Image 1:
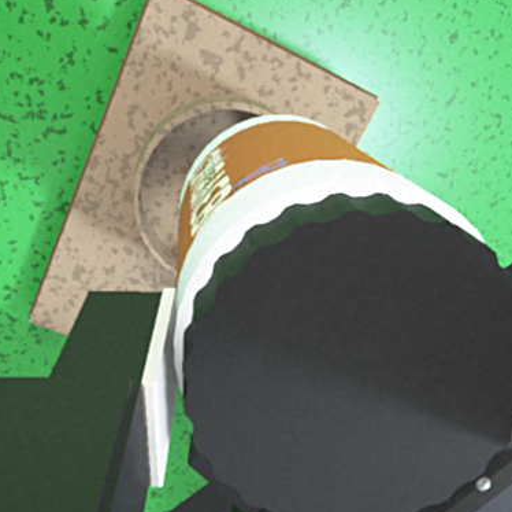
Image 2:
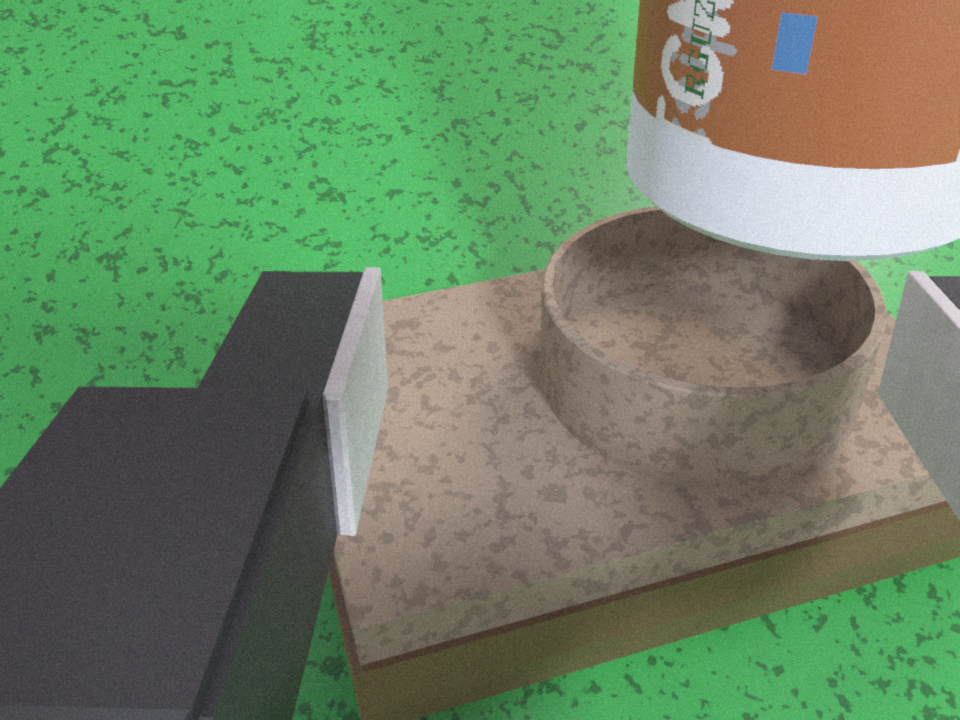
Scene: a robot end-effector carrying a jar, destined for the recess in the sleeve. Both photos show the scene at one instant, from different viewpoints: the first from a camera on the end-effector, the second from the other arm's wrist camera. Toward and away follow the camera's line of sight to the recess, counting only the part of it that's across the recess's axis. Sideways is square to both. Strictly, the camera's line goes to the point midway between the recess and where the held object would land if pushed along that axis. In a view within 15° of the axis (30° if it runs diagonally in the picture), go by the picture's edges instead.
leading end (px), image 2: (800, 179)
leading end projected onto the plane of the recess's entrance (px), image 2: (773, 307)
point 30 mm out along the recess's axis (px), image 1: (234, 227)
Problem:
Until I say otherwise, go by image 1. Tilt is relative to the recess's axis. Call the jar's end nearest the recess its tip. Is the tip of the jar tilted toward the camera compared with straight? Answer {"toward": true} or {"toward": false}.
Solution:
{"toward": false}
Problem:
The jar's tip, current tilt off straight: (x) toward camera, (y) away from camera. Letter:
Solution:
y
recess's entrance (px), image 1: (226, 202)
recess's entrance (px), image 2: (709, 285)
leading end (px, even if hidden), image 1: (274, 214)
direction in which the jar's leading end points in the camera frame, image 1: [-0.03, -0.42, 0.90]
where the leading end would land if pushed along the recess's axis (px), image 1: (263, 193)
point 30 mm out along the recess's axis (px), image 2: (732, 138)
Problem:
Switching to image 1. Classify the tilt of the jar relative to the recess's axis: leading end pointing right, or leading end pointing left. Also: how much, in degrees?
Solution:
right, 1°
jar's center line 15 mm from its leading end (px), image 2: (819, 90)
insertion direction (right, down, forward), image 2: [0.03, 0.78, 0.63]
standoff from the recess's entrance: 26 mm
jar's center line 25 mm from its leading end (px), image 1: (285, 236)
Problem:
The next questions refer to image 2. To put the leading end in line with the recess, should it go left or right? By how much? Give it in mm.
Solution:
left, 12 mm
